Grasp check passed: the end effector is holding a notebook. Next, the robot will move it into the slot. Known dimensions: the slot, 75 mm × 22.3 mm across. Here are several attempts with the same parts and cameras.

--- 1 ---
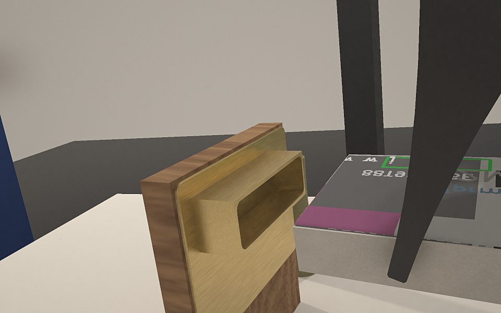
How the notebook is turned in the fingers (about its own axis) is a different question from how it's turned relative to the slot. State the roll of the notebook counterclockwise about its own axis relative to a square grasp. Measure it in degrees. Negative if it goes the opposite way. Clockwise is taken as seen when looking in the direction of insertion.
5
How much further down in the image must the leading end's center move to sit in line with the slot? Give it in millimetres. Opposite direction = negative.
-1.8
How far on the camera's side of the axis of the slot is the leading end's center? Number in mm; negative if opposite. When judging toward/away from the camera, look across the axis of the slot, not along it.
10.9
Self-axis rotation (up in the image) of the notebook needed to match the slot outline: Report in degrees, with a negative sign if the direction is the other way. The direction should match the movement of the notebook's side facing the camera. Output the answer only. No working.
5
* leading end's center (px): (328, 204)
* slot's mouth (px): (275, 197)
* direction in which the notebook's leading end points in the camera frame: [-0.87, -0.02, 0.50]

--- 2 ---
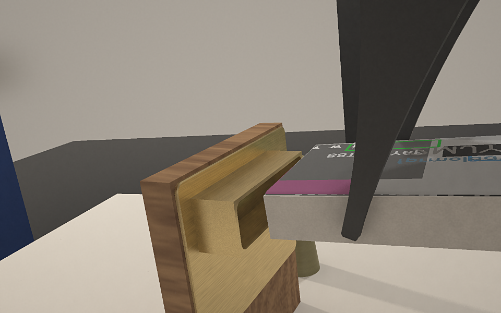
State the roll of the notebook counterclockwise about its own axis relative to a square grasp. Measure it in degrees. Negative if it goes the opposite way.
1
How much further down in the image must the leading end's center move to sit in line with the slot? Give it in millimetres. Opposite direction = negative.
6.3
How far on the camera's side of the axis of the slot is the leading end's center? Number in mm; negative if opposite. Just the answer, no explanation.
2.8
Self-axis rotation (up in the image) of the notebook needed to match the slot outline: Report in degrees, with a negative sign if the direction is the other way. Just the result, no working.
1
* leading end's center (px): (297, 185)
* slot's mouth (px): (275, 197)
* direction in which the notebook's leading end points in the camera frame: [-0.89, 0.04, 0.46]

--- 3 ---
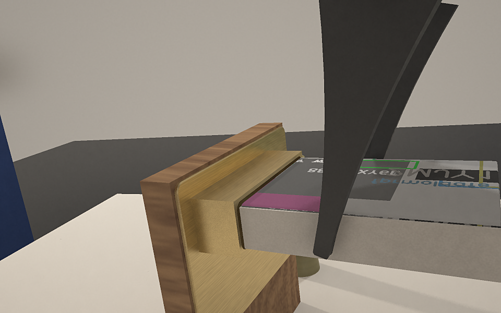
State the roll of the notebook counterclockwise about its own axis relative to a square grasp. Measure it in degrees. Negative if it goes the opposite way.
0
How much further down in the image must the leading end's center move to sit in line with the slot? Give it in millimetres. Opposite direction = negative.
0.0
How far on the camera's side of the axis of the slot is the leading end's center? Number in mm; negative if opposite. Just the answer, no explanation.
0.0
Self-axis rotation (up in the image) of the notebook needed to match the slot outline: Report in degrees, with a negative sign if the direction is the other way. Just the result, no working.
0
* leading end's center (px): (277, 197)
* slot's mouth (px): (275, 197)
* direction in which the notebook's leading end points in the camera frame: [-0.88, -0.02, 0.47]

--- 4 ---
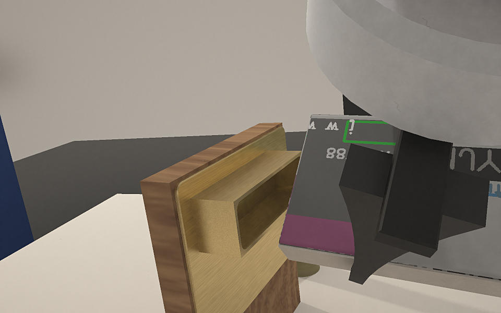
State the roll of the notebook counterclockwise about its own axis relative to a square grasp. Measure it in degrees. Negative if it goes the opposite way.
4
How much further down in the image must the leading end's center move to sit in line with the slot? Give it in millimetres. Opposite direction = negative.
7.5
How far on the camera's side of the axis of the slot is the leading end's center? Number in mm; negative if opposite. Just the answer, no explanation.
-7.8
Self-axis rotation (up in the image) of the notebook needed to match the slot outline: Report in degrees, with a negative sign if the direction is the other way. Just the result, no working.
43
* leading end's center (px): (300, 183)
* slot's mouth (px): (275, 197)
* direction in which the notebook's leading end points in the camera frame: [-0.91, -0.07, 0.42]

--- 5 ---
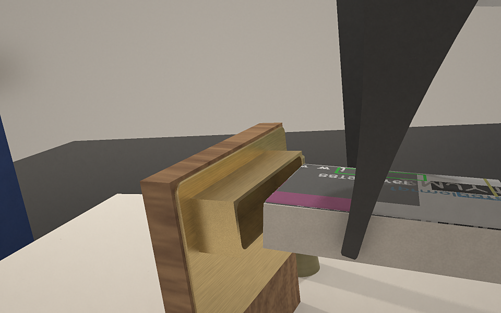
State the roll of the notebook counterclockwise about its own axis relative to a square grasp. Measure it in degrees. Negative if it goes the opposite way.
0
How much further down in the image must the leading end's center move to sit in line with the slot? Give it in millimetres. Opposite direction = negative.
-1.0
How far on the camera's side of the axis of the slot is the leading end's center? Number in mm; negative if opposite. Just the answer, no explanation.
4.0
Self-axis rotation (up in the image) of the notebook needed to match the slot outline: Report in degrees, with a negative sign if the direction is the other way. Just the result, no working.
-5
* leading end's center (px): (286, 199)
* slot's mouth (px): (275, 197)
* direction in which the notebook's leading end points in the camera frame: [-0.94, -0.08, 0.33]

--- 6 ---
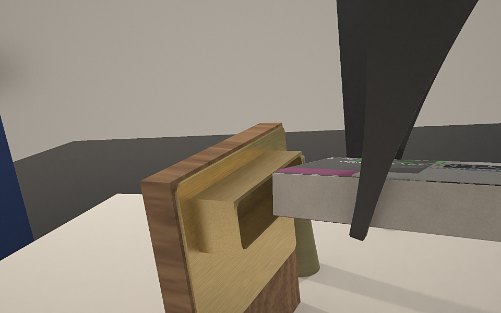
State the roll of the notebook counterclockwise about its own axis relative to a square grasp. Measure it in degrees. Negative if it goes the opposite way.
-11
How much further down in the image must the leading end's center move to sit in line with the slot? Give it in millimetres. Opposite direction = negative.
8.0
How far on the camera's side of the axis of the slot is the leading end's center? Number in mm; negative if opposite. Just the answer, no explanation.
-15.5
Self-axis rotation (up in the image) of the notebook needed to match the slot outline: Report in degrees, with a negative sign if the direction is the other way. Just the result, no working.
-11
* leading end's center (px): (306, 182)
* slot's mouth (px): (275, 197)
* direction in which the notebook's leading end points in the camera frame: [-0.85, -0.03, 0.52]
